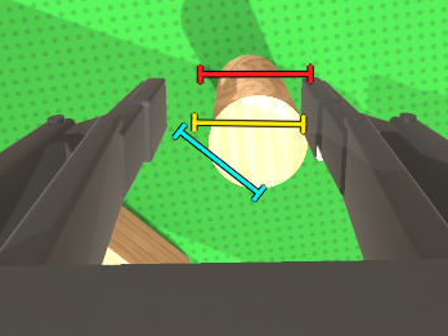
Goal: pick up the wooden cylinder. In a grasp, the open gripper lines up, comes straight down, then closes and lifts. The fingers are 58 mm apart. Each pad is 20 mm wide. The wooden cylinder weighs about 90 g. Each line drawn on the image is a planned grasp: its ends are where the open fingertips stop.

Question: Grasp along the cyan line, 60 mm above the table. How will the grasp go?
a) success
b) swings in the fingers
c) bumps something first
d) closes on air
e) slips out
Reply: e
